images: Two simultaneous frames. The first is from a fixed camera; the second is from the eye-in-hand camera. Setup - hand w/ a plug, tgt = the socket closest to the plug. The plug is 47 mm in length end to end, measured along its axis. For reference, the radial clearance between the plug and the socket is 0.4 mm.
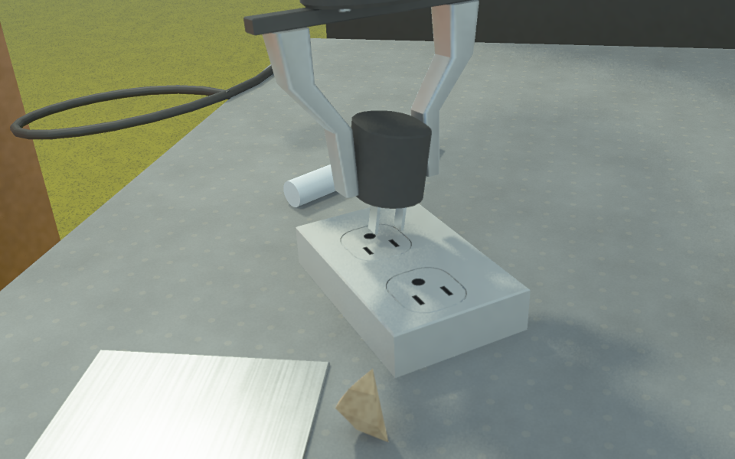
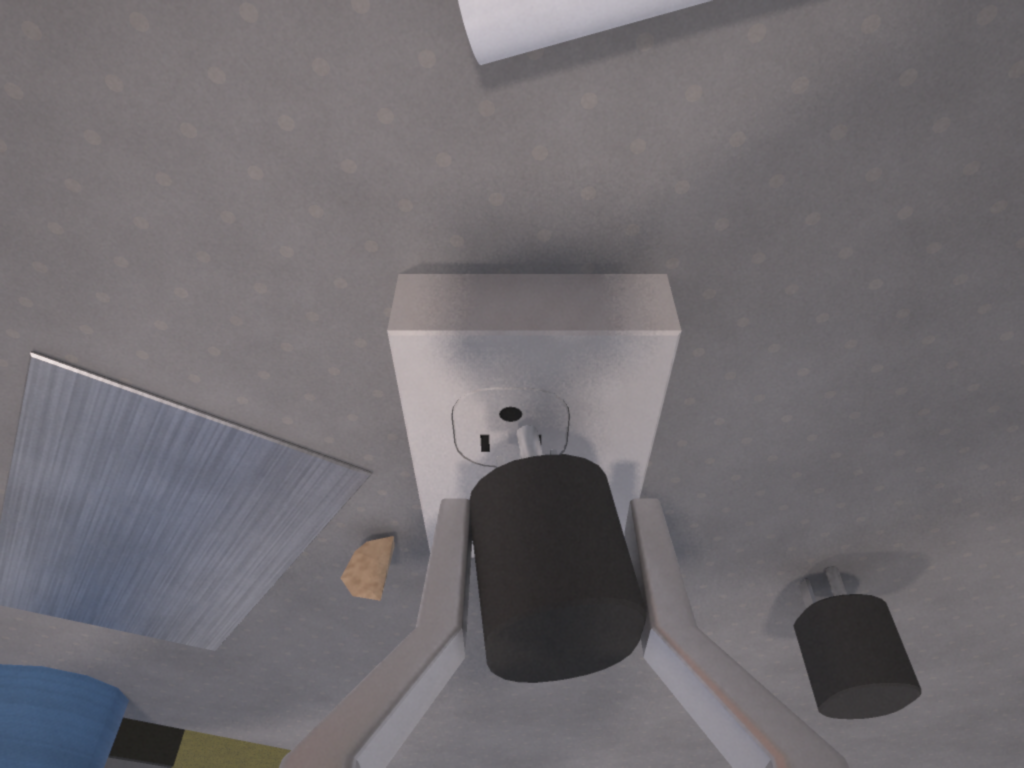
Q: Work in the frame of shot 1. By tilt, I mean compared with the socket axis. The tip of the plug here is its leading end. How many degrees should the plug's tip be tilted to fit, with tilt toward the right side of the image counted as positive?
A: 8°
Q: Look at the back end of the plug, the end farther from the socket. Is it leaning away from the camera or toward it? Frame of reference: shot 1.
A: Away
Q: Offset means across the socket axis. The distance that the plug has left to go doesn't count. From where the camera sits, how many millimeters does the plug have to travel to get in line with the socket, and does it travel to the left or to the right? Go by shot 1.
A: 2.3 mm, to the left
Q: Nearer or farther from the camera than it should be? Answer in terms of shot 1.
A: farther
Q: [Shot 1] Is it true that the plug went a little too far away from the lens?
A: Yes
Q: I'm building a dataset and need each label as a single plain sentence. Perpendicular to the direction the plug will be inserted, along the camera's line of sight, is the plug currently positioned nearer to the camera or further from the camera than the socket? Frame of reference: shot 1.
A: It is positioned further from the camera.
